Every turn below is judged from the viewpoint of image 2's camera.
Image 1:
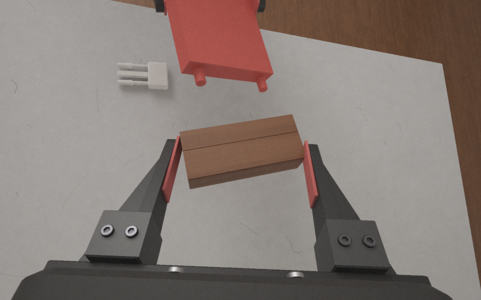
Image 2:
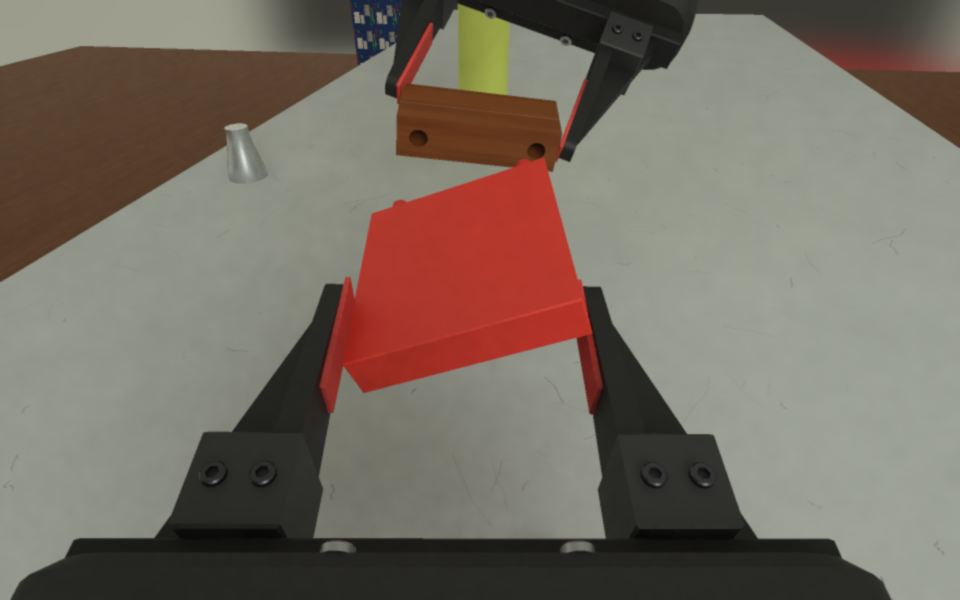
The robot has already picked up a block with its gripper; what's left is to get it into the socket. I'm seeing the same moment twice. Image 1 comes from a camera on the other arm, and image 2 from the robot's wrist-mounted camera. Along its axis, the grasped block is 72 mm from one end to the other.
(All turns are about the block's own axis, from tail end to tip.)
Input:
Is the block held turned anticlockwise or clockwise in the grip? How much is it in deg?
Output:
Anticlockwise, 20 deg
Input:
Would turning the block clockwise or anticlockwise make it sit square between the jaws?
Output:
Clockwise
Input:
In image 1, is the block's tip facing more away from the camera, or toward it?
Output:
Toward
